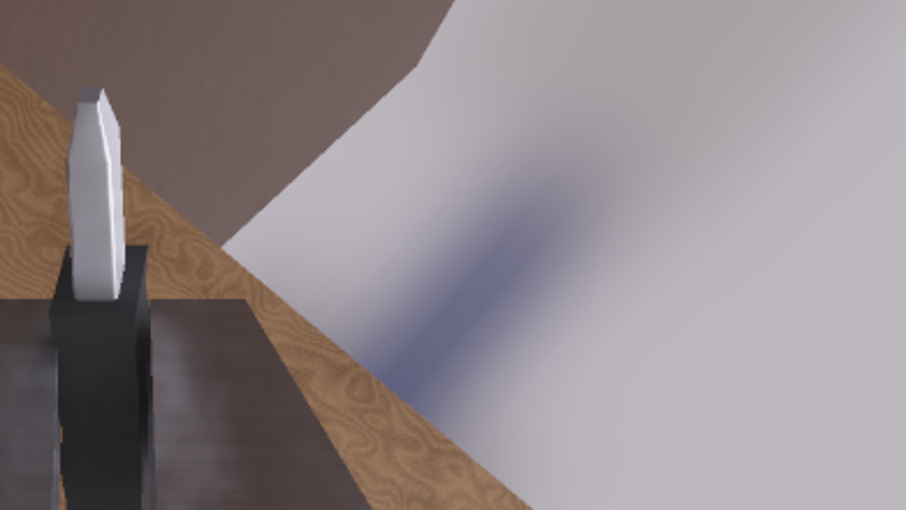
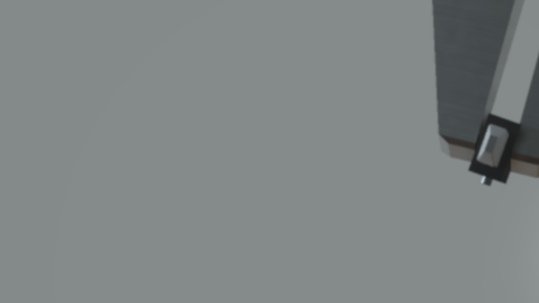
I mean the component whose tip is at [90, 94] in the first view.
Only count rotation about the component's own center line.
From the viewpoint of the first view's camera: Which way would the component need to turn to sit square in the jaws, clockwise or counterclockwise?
Counterclockwise
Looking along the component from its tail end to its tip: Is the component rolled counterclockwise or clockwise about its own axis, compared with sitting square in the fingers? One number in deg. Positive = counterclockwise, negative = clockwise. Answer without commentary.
6
